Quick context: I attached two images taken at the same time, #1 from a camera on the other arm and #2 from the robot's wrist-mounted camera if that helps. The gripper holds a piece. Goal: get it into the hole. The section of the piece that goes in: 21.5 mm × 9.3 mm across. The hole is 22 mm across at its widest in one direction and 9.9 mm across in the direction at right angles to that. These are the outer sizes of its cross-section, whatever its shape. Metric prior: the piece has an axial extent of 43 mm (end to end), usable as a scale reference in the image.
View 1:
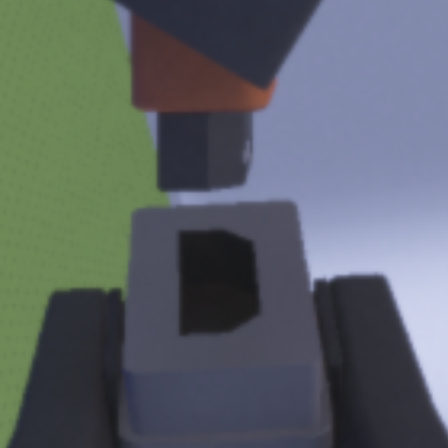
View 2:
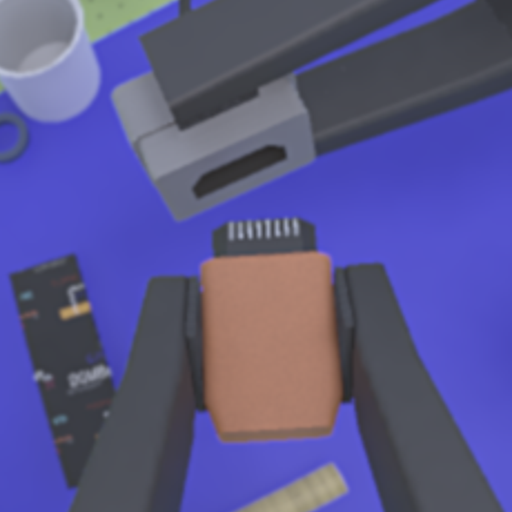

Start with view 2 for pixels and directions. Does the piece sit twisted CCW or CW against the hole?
It sits twisted 6.4° CW.
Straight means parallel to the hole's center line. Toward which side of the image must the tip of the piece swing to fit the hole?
Left
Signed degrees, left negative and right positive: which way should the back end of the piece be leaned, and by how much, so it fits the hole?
+19.8°
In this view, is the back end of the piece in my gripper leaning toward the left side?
Yes
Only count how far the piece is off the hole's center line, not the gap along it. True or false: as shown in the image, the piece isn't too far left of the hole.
False
